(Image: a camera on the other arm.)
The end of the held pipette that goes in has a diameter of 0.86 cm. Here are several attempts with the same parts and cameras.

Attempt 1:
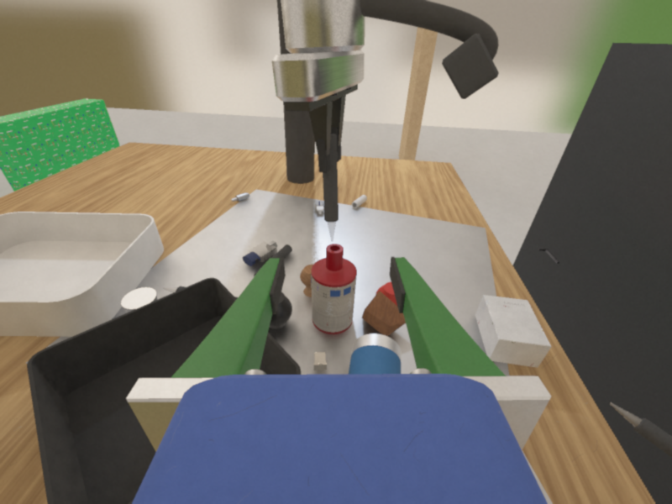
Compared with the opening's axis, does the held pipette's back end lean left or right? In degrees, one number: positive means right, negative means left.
-3
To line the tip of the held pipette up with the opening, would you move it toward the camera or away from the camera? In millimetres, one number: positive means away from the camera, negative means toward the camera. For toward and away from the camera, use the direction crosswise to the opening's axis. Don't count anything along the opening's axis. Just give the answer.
-4.4
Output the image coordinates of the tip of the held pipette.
x=332, y=241

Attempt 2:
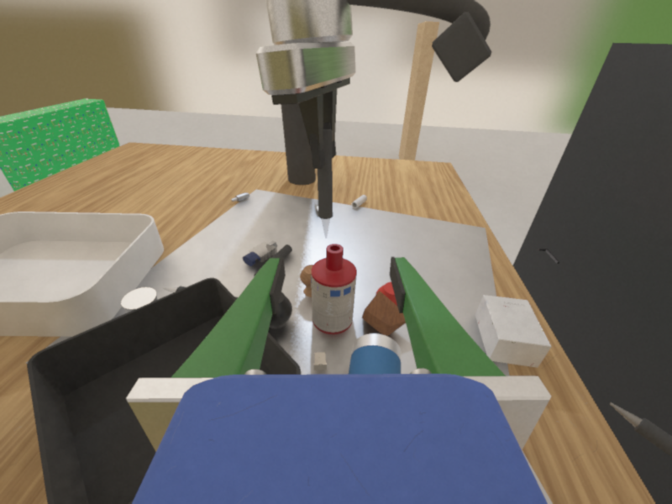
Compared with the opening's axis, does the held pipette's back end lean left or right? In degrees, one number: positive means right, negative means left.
-2
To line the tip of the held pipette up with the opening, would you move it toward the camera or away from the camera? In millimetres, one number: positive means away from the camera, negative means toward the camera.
-4.5
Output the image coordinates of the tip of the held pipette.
x=326, y=238

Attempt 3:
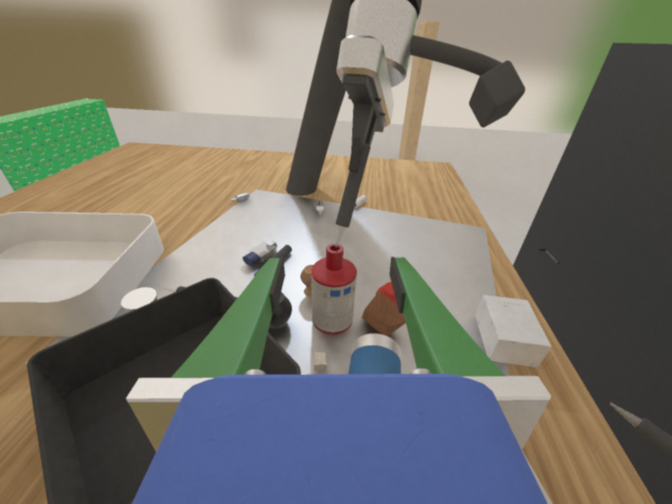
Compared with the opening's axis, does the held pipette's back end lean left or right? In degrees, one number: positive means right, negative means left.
+13
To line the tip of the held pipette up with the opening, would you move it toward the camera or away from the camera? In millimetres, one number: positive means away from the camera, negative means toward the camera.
+2.1
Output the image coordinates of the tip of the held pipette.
x=336, y=247

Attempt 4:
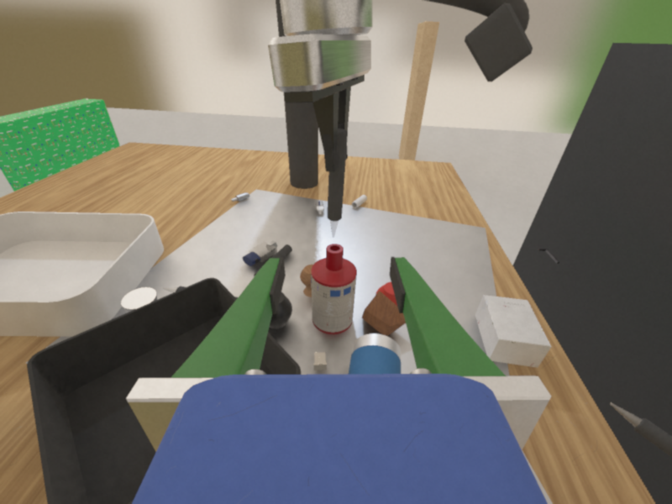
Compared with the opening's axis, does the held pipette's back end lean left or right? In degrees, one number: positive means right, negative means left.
+1
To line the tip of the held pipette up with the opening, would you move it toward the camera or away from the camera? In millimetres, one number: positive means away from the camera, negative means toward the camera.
-1.8
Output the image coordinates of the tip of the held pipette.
x=333, y=237

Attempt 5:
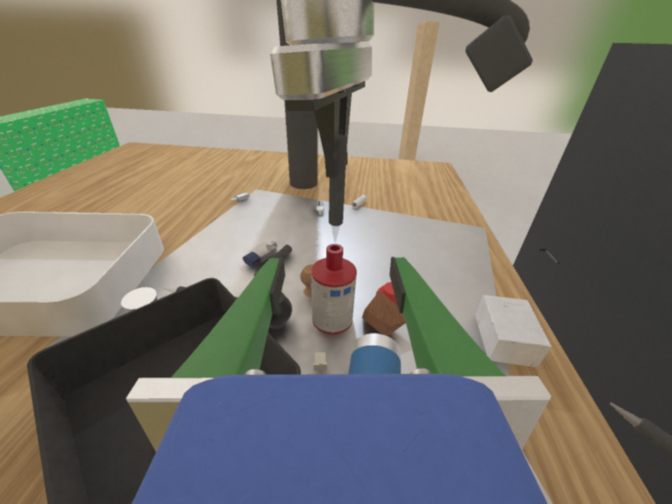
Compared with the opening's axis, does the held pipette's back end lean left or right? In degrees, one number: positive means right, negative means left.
0
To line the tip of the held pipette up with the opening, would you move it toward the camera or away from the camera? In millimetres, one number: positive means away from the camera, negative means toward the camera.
0.0
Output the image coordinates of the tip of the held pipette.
x=335, y=242

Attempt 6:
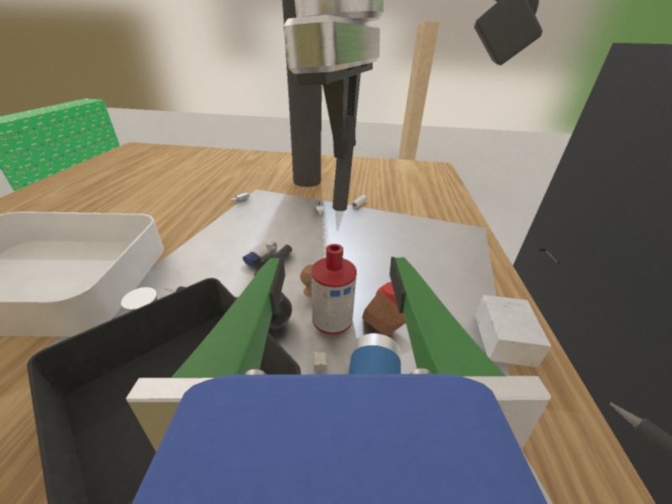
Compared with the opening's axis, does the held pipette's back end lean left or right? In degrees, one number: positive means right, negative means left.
+3
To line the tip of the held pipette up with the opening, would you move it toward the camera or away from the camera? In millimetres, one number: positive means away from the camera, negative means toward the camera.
+0.7
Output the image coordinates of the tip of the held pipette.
x=337, y=230

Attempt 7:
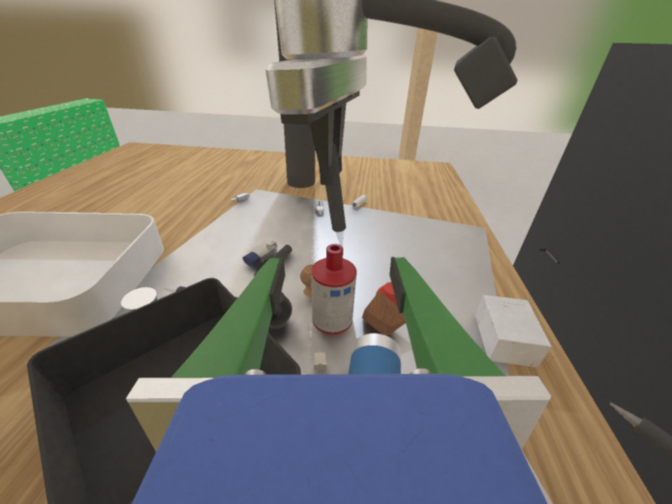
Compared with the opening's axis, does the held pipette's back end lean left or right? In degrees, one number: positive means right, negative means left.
-9
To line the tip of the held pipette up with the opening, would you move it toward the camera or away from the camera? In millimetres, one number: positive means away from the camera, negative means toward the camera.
-0.3
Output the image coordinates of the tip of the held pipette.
x=341, y=248

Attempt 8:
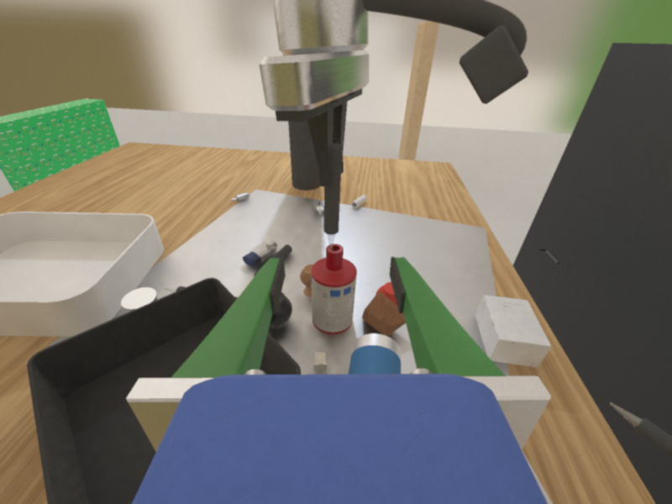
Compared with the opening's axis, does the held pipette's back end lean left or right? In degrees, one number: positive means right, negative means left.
0
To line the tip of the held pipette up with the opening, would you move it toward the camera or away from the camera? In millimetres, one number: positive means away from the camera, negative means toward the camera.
+7.2
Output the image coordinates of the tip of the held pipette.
x=330, y=250
